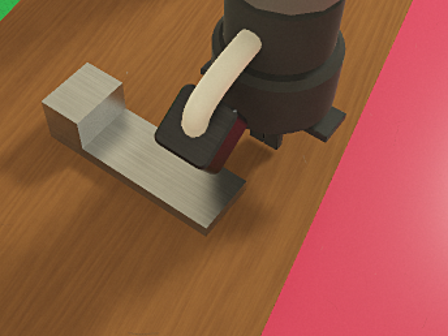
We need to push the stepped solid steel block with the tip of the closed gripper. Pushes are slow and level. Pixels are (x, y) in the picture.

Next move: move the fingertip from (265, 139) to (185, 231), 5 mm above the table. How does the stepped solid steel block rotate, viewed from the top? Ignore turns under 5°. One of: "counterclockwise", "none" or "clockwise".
clockwise
